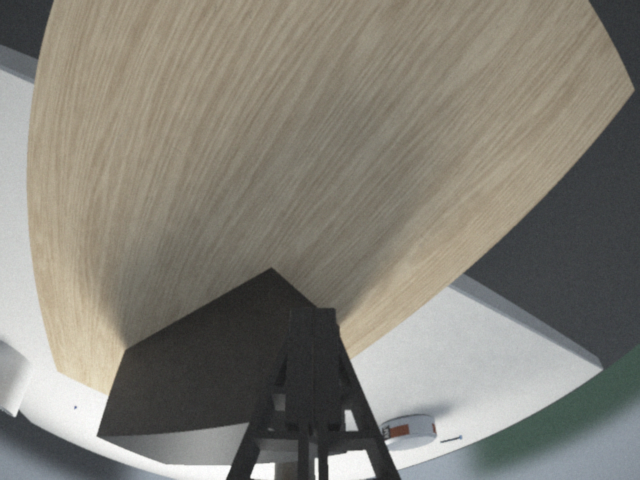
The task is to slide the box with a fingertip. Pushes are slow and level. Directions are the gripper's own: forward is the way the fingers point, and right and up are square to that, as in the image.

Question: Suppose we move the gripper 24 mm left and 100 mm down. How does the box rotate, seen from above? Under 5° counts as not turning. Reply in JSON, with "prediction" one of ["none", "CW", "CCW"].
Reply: {"prediction": "CW"}

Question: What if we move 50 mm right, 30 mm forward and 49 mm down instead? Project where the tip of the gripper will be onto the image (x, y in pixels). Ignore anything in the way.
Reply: (410, 326)

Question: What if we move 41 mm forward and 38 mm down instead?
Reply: (313, 300)
